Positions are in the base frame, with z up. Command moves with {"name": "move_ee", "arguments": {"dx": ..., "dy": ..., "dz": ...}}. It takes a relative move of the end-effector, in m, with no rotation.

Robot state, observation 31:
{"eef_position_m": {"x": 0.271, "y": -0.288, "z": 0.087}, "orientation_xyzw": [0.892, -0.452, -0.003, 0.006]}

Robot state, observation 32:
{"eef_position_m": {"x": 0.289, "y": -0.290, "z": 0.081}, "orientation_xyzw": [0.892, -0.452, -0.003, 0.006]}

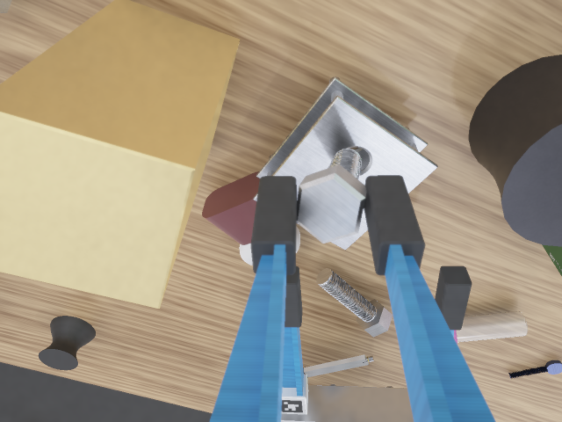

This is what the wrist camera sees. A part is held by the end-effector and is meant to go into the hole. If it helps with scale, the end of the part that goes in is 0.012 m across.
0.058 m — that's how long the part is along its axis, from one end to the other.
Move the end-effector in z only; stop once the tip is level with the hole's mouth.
{"name": "move_ee", "arguments": {"dx": 0.000, "dy": 0.000, "dz": -0.002}}
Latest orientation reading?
[0.892, -0.452, -0.003, 0.006]
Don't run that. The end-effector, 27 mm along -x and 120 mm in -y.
{"name": "move_ee", "arguments": {"dx": -0.027, "dy": -0.120, "dz": 0.000}}
